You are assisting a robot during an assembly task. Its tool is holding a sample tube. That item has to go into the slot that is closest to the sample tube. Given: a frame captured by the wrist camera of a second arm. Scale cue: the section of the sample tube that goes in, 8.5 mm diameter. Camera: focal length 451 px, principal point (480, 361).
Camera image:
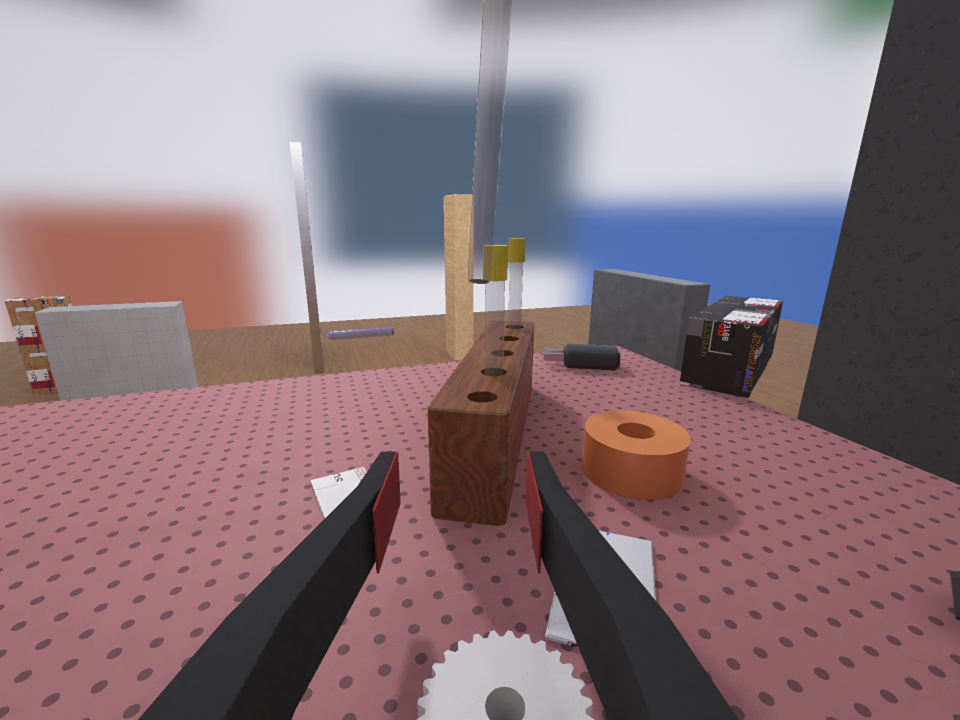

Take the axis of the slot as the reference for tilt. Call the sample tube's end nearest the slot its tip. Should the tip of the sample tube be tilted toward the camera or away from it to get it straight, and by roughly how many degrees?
Toward the camera, 6°
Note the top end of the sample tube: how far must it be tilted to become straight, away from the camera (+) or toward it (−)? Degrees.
6°
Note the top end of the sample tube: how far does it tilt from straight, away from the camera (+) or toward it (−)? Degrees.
-6°
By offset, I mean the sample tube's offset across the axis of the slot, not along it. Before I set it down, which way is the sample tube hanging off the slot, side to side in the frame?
Left
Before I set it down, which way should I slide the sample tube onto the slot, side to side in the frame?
Right
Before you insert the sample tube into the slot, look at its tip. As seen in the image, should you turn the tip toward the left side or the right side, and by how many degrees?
The right side, 4 degrees
